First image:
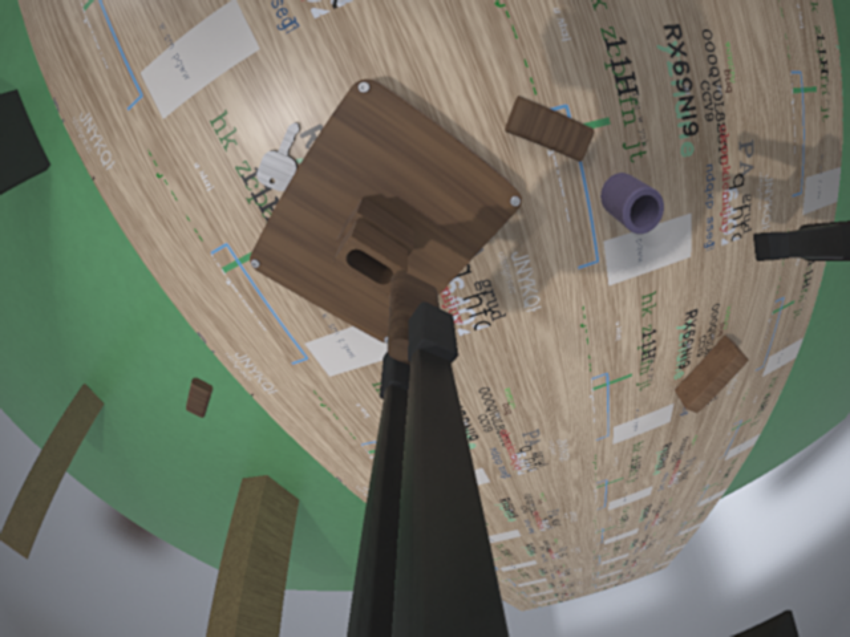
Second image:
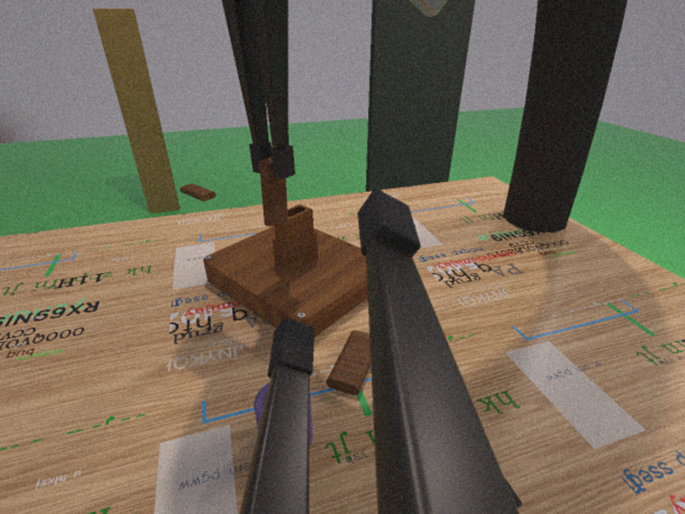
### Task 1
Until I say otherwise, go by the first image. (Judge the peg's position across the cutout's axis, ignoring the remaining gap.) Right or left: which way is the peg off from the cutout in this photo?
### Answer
It's off to the right.
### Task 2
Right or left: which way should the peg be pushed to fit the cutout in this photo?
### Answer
It should be pushed to the left.
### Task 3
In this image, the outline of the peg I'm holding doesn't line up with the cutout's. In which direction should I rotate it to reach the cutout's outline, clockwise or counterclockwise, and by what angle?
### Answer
Clockwise, 7.5°.
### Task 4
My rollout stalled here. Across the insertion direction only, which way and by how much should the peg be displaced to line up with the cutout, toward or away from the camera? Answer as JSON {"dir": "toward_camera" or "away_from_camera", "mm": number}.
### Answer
{"dir": "toward_camera", "mm": 7}
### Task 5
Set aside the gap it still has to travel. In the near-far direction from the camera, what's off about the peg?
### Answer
It's too far from the camera.
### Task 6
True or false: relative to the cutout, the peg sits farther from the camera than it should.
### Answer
True
